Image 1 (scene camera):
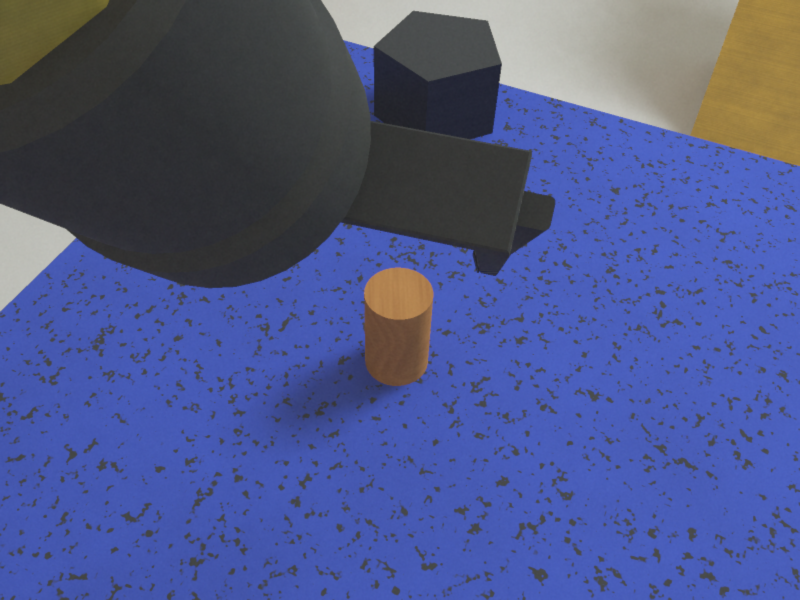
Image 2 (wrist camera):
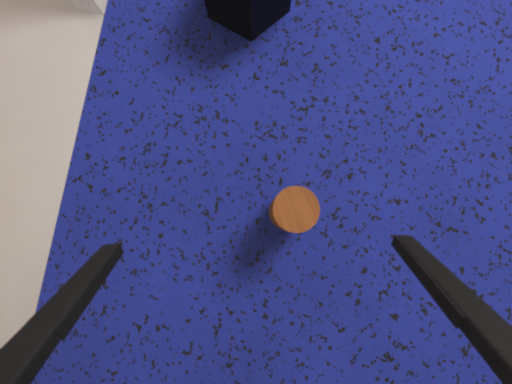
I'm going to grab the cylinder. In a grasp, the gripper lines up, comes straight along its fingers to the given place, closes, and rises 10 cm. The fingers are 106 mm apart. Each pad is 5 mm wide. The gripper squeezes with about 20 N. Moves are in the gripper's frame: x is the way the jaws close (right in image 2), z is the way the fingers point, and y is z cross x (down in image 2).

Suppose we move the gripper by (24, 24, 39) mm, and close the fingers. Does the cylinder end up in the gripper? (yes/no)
no

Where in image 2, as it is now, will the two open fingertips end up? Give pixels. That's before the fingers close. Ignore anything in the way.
(207, 233) and (388, 227)

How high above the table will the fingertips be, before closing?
37 mm
